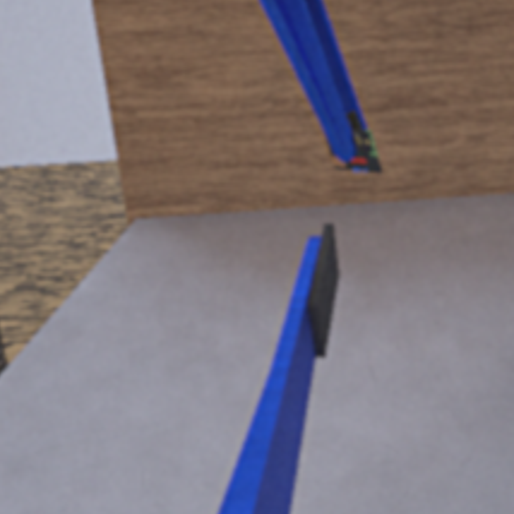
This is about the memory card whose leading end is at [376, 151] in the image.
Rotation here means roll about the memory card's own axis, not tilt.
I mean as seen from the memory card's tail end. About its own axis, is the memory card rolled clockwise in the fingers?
Yes
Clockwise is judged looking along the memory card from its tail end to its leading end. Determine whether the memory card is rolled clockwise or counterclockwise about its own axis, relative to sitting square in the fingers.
Clockwise
